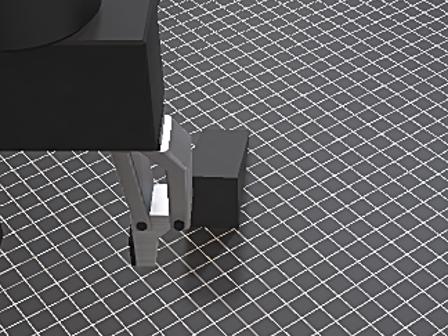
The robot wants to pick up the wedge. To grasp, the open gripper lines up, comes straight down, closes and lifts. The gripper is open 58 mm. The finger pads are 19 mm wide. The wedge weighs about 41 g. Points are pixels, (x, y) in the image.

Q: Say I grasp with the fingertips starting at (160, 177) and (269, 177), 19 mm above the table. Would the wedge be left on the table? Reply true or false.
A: false
